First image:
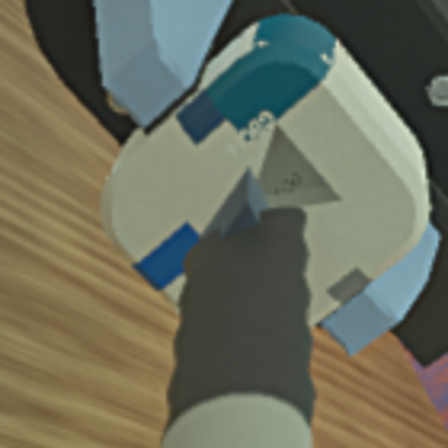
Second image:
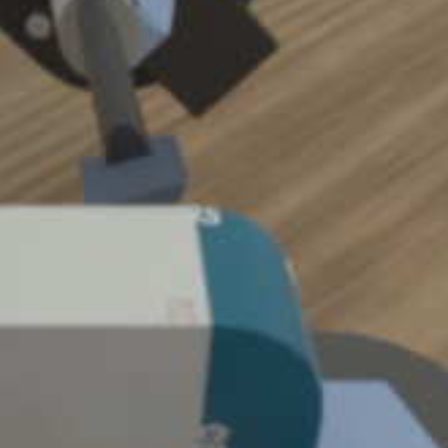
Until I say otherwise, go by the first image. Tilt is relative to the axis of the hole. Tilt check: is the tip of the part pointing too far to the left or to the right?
left

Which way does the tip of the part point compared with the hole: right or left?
Left

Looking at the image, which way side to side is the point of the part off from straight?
Left

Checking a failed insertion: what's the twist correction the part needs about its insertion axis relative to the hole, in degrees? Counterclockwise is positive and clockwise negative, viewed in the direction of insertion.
16°

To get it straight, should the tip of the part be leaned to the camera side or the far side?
Lean it 3° to the far side.

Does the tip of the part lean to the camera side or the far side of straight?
It leans to the camera side, by 3°.

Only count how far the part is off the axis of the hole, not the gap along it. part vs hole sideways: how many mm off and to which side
4.2 mm, left

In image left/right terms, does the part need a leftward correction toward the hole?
No

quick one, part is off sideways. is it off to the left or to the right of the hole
to the left

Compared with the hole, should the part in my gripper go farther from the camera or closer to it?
It should go farther from the camera.

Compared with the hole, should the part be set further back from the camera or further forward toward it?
Further back
